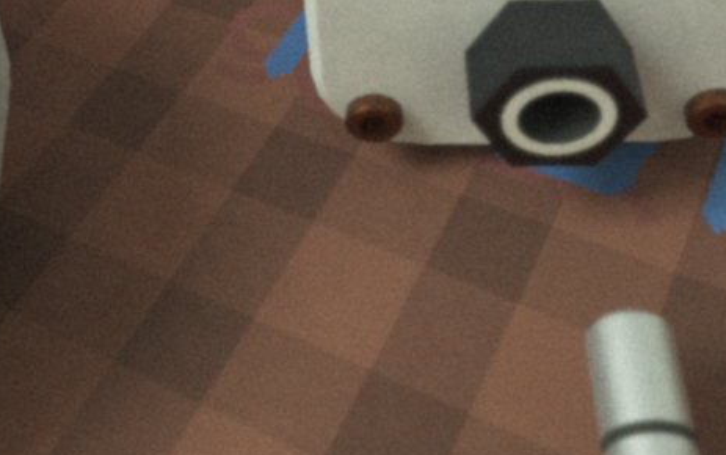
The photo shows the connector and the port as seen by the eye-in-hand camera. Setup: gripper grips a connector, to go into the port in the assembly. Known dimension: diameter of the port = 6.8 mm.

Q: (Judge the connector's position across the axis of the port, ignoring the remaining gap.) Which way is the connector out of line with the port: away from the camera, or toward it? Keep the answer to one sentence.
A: It is out of line away from the camera.
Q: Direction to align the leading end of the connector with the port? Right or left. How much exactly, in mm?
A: Left, 2 mm
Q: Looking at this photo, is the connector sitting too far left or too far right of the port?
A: It's sitting too far right.
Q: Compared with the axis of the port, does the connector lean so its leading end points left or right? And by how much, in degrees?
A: 0°
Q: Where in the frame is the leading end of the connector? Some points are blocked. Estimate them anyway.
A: x=626, y=324
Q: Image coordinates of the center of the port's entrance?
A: x=558, y=118
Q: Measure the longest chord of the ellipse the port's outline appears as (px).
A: 86 px
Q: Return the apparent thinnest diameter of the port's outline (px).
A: 55 px
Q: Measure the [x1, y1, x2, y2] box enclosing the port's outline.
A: [516, 90, 601, 145]
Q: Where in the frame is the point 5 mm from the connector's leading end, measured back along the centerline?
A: x=638, y=387
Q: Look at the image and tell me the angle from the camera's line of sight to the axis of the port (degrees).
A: 50°
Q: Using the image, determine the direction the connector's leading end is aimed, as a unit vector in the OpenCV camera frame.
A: [0.04, -0.68, 0.73]
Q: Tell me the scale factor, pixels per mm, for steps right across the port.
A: 12.6
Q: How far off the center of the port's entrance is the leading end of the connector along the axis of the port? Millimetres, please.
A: 15 mm
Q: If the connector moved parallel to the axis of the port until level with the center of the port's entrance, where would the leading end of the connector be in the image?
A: x=596, y=163
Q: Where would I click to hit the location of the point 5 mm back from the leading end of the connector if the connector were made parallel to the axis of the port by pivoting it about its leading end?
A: x=638, y=387
